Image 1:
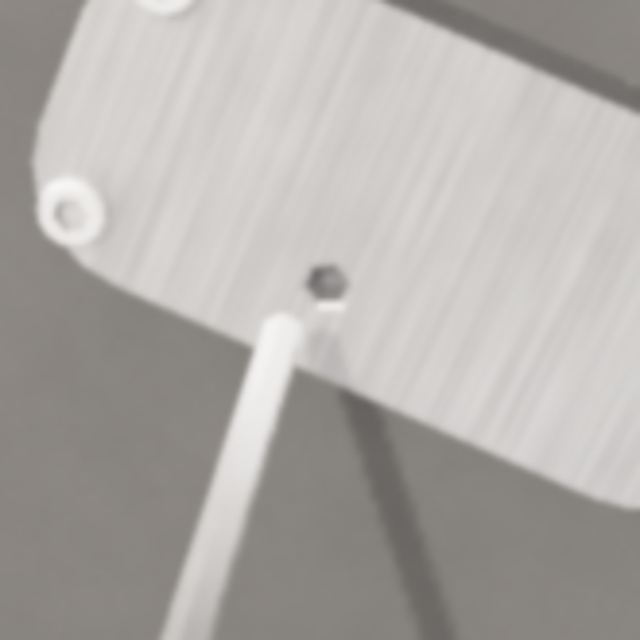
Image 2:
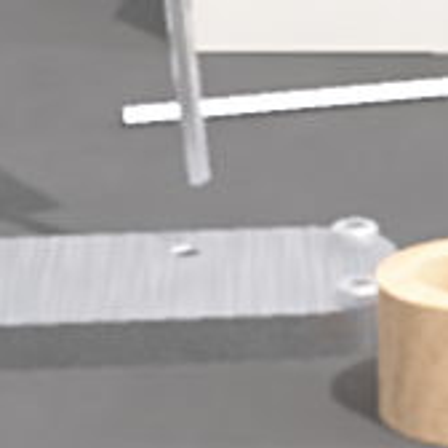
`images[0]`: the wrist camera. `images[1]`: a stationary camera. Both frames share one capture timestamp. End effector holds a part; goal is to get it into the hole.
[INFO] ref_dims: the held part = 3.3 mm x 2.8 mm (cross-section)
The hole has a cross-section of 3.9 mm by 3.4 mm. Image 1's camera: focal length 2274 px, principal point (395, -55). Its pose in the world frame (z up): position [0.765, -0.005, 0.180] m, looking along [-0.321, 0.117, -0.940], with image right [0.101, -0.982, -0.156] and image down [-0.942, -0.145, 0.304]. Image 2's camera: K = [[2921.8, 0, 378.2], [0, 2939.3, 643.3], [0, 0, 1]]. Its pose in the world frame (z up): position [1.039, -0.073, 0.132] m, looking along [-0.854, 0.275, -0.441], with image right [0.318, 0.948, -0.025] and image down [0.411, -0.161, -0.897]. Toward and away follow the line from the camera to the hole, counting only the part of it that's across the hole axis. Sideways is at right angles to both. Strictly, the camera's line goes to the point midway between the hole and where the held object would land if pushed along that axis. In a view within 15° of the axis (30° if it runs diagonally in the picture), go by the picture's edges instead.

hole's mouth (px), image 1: (326, 286)
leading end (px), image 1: (283, 329)
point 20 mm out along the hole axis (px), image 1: (278, 401)
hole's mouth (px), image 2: (187, 251)
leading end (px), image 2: (197, 180)
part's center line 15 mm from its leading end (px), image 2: (185, 70)
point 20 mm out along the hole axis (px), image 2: (179, 104)
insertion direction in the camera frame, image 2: [0.02, 0.90, 0.44]
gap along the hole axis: 10 mm
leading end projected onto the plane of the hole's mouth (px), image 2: (201, 250)
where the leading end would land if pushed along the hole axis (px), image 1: (306, 278)
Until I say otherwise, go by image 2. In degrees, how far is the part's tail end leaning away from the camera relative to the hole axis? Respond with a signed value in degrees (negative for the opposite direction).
-2
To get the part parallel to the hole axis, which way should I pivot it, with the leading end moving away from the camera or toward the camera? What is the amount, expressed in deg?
toward, 2°
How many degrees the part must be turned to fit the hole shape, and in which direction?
21° clockwise
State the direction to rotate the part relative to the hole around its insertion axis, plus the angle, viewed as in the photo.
clockwise, 21°
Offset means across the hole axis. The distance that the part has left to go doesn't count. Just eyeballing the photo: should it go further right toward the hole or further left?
It should go further left.
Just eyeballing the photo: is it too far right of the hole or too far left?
It's too far right.
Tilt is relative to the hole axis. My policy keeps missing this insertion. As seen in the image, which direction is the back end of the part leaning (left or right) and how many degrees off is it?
Left, 3 degrees
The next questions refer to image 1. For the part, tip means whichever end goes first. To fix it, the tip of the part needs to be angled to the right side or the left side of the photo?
It needs to be angled to the right side.
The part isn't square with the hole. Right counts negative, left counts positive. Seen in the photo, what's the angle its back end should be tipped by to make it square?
3°
